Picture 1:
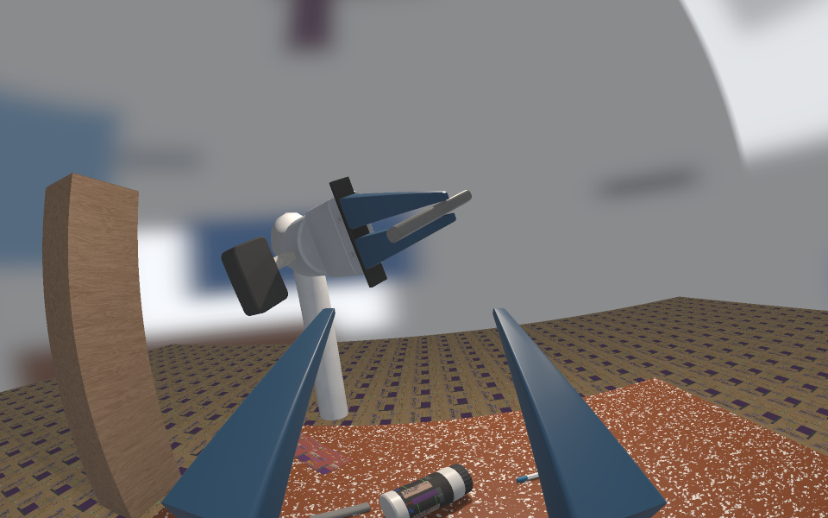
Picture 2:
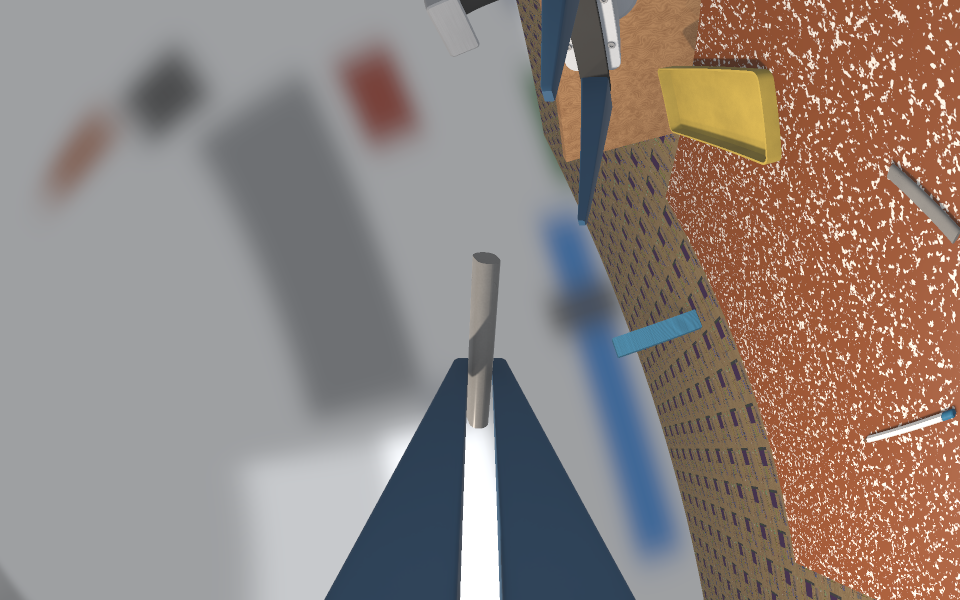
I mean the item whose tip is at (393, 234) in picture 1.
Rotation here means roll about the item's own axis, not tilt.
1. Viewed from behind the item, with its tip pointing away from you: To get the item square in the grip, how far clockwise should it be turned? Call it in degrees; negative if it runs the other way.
-16

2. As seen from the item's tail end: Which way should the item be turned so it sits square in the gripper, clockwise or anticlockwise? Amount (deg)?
anticlockwise, 16°
